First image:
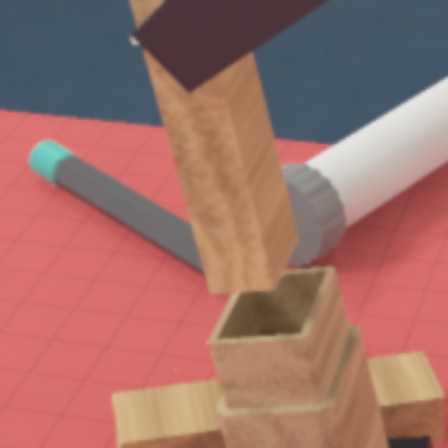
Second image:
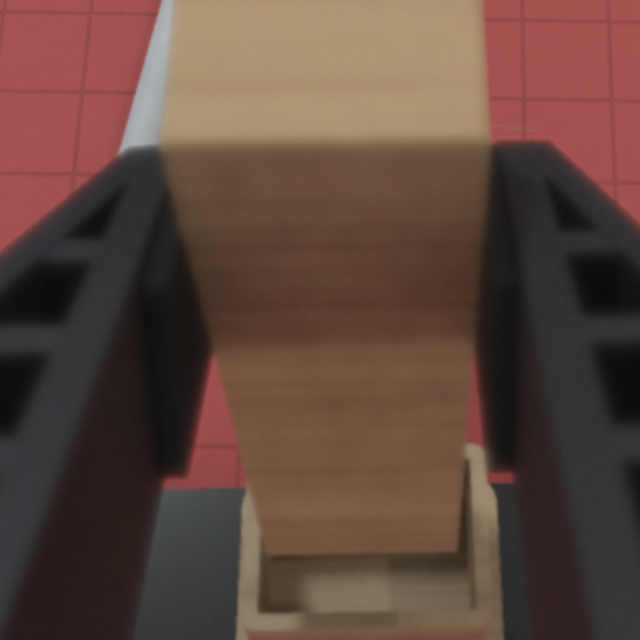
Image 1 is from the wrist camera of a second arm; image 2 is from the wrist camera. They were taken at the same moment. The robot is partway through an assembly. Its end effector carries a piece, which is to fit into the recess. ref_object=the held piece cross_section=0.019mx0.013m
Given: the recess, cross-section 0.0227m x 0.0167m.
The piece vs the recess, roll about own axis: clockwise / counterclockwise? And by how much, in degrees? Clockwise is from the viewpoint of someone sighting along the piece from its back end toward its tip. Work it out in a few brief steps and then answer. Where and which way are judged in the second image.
Across its tip, its midline runs from (269, 494) to (454, 490)
Matched to the recess, that would run from (269, 494) to (454, 490)
So it's rolled about 0°
Final answer: 0°

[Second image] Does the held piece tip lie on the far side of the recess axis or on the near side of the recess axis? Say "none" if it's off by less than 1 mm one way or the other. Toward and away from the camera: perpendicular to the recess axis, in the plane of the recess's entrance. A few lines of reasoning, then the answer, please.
The second image: tip at (362, 492), recess at (367, 533)
The first image: tip at (256, 267), recess at (273, 304)
Let g be the gap along the axis, d the offset away from the second image's camera, and s the offset to the right in the second image
s ≈ -0.2 mm
In the second image it looks 4.1 mm out along the axis: 0.32 g + 0.95 d = 4.1
In the first image it looks 7.7 mm out along the axis: 0.88 g + 0.15 d + 0.46 s = 7.7
Solving: g = 8.6 mm, d = 1.4 mm
Final answer: far side
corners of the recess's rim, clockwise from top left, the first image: (247, 277), (326, 271), (300, 333), (216, 339)
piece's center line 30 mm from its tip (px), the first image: (219, 128)
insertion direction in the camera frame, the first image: [0.21, 0.91, 0.36]
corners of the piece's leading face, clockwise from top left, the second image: (271, 434), (452, 431), (456, 552), (266, 556)
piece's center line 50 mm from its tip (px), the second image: (342, 251)
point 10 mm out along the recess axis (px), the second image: (364, 500)
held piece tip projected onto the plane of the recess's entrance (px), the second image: (364, 521)
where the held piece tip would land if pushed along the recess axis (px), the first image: (266, 305)
